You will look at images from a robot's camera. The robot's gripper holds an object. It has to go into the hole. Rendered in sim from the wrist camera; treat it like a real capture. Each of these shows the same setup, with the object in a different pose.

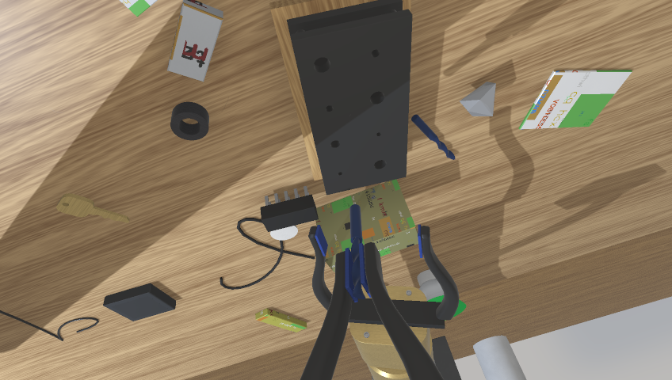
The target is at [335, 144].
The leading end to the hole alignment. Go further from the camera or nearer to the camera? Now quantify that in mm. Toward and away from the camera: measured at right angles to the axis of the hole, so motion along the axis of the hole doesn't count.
nearer, 4.2 mm
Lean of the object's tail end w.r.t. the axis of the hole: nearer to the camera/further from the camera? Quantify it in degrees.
nearer, 20 degrees
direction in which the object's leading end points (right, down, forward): [0.02, -0.53, 0.85]

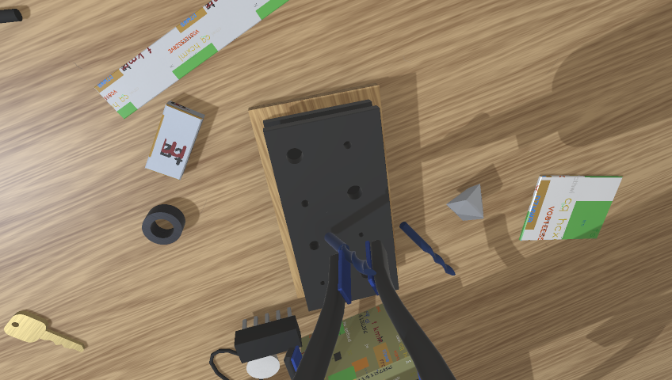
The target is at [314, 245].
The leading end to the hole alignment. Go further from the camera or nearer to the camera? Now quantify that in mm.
further, 5.5 mm
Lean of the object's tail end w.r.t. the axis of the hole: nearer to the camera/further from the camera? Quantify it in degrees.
nearer, 17 degrees
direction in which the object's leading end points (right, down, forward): [-0.28, -0.10, 0.96]

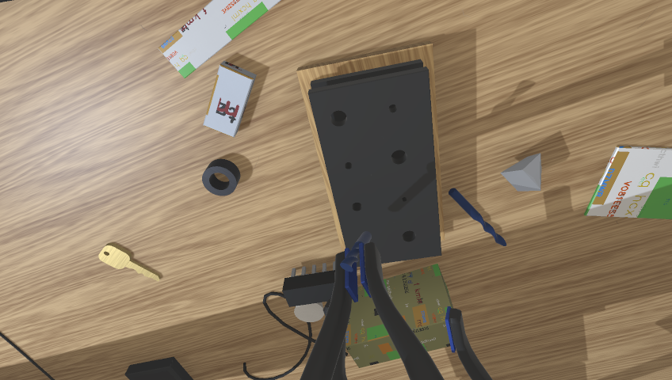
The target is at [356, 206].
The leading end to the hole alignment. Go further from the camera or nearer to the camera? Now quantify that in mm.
nearer, 8.5 mm
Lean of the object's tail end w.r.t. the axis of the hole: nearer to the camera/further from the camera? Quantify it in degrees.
nearer, 28 degrees
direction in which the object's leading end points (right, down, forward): [0.21, -0.08, 0.98]

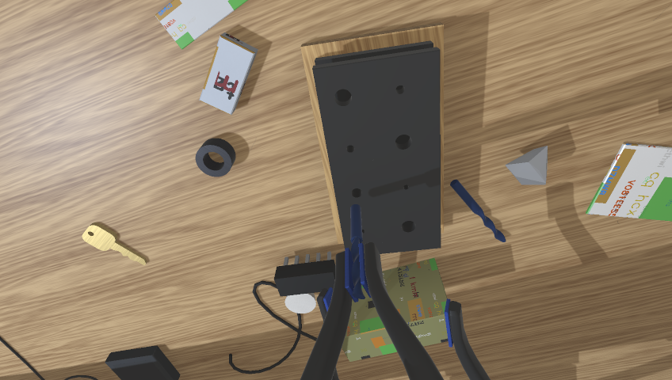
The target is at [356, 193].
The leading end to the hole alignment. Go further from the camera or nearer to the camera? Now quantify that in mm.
nearer, 3.2 mm
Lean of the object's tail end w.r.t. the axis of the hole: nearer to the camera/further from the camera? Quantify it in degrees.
0 degrees
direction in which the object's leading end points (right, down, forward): [0.02, -0.53, 0.85]

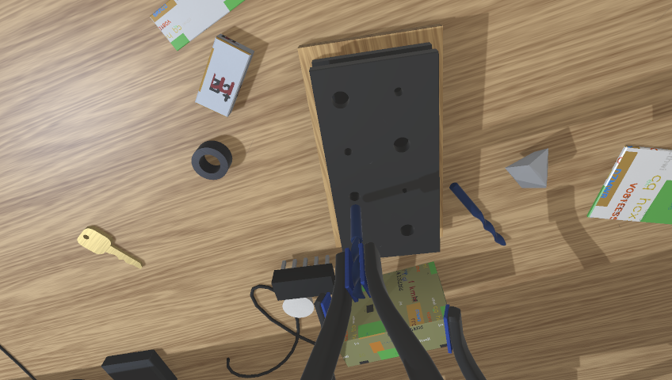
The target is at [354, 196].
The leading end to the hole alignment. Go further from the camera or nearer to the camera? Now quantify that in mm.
nearer, 3.4 mm
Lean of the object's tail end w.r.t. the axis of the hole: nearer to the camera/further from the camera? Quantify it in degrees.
0 degrees
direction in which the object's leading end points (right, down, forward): [0.02, -0.52, 0.85]

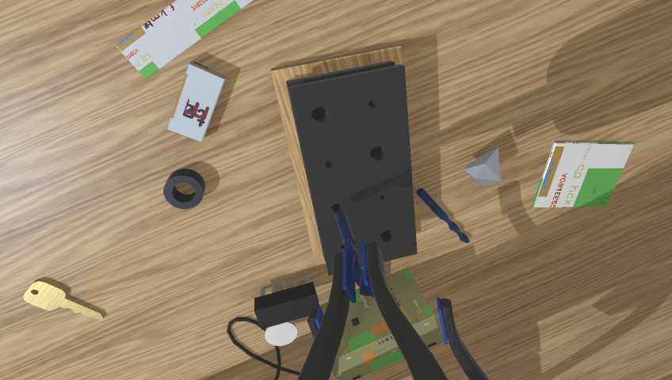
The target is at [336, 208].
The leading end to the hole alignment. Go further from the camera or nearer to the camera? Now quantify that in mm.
further, 1.5 mm
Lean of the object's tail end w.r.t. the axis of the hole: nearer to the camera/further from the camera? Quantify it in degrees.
0 degrees
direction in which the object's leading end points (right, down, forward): [-0.15, -0.45, 0.88]

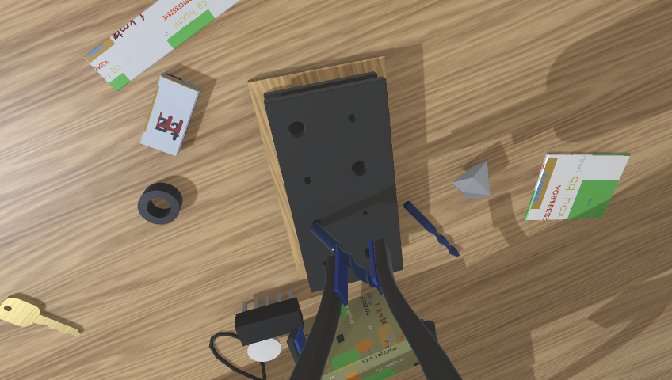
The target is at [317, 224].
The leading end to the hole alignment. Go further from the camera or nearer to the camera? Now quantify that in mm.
nearer, 0.4 mm
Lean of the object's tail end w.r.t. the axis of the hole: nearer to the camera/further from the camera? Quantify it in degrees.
nearer, 4 degrees
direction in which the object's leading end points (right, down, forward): [-0.44, -0.29, 0.85]

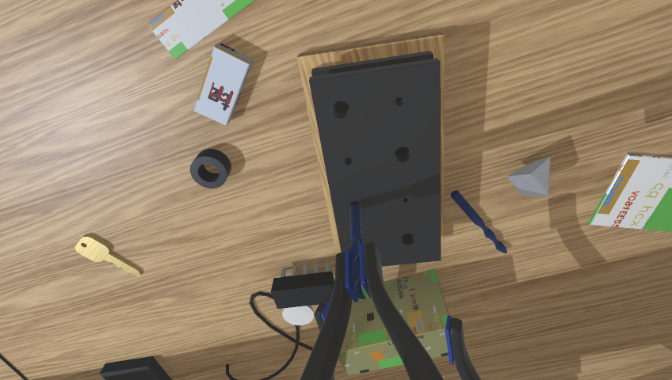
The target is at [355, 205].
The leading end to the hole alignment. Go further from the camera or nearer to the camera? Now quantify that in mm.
0.0 mm
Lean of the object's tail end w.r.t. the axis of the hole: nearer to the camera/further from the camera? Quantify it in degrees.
0 degrees
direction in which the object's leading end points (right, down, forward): [0.02, -0.53, 0.85]
